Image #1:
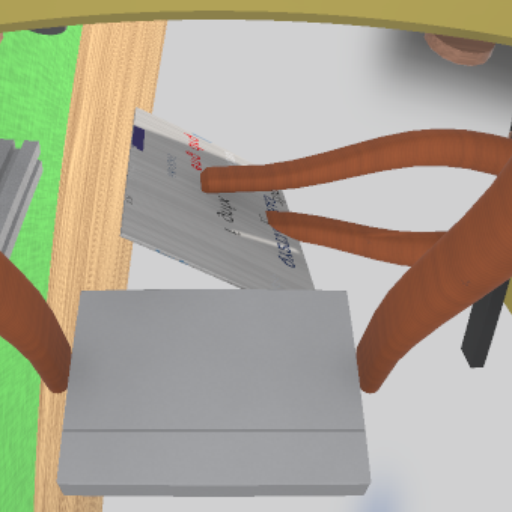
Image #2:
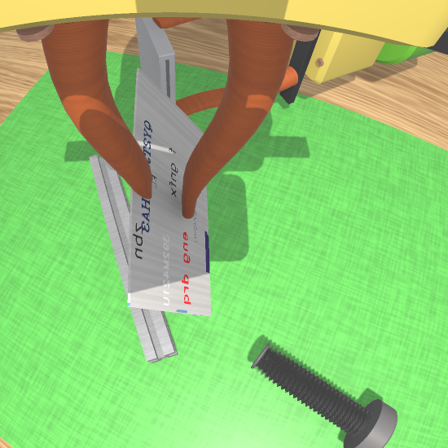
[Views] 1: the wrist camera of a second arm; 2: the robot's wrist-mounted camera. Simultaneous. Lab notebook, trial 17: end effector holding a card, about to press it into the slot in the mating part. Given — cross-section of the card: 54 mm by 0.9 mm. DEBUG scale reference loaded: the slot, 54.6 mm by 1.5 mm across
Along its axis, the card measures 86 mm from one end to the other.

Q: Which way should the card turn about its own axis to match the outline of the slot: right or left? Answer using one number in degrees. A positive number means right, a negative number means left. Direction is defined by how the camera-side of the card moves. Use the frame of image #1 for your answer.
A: -30
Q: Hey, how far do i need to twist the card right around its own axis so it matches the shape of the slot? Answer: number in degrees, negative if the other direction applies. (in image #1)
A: -30
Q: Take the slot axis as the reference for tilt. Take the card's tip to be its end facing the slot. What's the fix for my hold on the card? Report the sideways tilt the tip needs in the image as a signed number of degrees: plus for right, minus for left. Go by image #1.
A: -4°
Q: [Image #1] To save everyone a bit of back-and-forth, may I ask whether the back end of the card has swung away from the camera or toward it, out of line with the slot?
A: Away
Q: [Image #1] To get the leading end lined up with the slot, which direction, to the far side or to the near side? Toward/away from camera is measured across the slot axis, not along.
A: far side
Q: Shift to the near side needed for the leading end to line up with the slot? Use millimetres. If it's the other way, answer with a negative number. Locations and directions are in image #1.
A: -2
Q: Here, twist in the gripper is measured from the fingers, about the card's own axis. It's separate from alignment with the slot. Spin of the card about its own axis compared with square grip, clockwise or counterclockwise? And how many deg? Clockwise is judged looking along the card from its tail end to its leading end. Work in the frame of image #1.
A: 31 degrees counterclockwise
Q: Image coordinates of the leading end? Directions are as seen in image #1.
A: (229, 282)
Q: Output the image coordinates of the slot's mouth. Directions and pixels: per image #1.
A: (213, 296)
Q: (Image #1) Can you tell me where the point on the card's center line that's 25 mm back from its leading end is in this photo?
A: (221, 228)
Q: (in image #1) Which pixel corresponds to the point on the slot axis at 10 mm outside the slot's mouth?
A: (213, 264)
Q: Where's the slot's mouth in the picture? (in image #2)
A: (169, 105)
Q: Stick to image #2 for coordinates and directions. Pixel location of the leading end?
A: (174, 103)
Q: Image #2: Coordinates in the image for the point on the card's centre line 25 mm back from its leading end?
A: (175, 154)
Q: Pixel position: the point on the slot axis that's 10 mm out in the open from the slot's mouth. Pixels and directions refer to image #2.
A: (175, 122)
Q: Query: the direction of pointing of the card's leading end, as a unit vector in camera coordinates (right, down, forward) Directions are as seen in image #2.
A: [-0.01, -0.96, 0.29]
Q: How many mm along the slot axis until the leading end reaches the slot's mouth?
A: 3 mm
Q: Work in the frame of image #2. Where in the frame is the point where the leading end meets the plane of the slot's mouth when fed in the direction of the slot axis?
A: (172, 99)
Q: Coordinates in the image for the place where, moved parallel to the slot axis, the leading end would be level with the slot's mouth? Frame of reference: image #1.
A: (229, 292)
